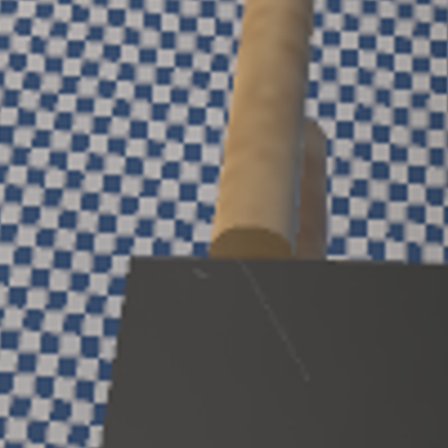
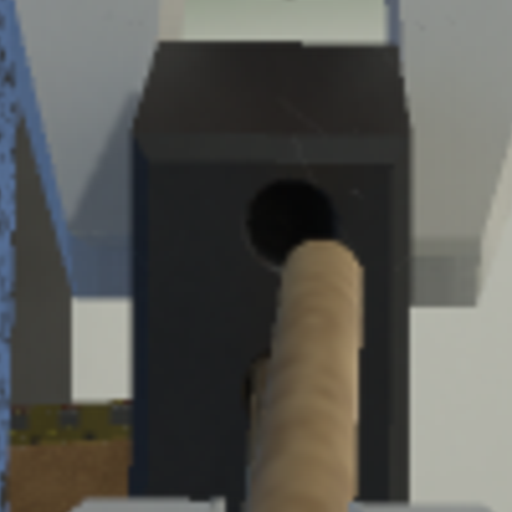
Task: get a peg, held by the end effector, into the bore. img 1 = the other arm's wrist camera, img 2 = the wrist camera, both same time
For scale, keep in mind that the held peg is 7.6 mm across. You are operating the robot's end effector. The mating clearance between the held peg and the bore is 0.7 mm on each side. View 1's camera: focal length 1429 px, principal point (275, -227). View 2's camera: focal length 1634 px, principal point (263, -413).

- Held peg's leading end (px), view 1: (251, 255)
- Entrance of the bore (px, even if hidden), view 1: (284, 314)
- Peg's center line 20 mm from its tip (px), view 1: (269, 97)
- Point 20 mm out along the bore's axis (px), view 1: (289, 144)
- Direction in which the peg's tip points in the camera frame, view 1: [-0.07, 0.50, -0.86]
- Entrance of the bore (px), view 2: (291, 226)
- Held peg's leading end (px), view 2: (322, 279)
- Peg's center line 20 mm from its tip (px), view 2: (312, 381)
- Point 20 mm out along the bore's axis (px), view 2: (287, 323)
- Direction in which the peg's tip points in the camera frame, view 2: [0.08, -0.01, 1.00]
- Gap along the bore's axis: 7.8 mm
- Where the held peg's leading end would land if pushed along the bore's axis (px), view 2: (321, 243)
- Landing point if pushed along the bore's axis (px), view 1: (247, 327)
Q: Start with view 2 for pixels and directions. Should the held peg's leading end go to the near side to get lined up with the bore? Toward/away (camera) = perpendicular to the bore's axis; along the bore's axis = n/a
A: Yes
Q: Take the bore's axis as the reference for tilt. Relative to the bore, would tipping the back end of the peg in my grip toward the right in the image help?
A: Yes
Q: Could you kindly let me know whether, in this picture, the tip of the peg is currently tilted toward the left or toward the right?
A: The tip is tilted toward the right.
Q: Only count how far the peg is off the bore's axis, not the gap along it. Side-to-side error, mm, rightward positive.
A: 3.1 mm
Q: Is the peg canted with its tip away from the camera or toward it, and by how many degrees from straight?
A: Tip away from the camera, 2°
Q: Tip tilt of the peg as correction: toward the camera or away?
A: As correction, the tip should be tilted 2° toward the camera.
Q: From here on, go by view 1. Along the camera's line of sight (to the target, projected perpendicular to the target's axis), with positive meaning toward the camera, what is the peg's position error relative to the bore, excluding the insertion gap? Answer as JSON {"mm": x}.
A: {"mm": -1.8}
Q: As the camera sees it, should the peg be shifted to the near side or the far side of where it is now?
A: the near side
